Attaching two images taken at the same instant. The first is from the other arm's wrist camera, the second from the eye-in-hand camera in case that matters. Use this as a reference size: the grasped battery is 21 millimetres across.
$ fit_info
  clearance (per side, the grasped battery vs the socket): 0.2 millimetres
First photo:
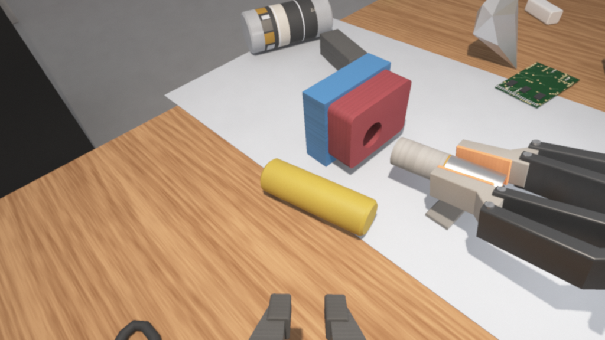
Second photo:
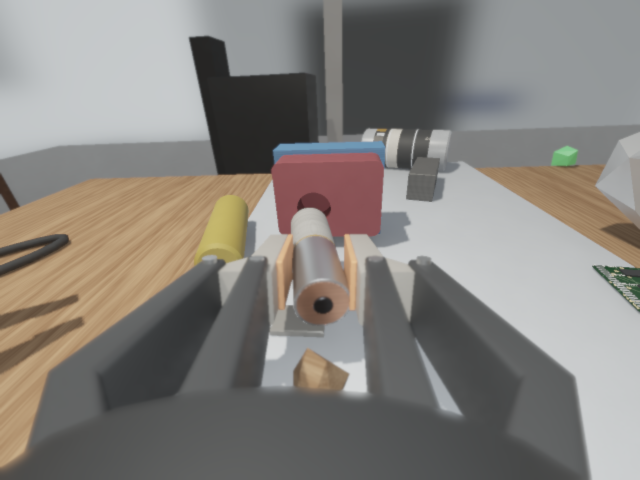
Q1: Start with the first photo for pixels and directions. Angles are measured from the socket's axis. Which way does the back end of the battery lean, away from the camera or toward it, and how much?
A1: Away from the camera, 6.0 degrees.

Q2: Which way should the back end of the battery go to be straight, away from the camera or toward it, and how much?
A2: Toward the camera, 6.0 degrees.

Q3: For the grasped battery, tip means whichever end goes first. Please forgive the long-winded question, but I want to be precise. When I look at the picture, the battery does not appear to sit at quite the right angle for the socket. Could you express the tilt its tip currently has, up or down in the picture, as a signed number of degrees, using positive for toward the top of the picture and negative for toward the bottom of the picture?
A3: -8.6°
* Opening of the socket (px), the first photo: x=372, y=135
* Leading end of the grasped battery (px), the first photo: x=396, y=150
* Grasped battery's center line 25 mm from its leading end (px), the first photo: x=430, y=163
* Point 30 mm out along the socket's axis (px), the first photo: x=406, y=154
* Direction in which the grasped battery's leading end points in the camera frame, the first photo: [-0.80, -0.38, 0.47]
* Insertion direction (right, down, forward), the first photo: [-0.68, -0.50, 0.54]
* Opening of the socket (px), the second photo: x=313, y=208
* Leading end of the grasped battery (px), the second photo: x=309, y=225
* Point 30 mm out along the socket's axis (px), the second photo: x=308, y=229
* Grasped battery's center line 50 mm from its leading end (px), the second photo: x=317, y=273
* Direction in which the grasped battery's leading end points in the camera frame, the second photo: [-0.10, -0.45, 0.89]
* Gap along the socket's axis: 22.3 mm
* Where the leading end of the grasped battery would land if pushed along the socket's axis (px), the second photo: x=313, y=209
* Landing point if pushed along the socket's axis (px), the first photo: x=371, y=136
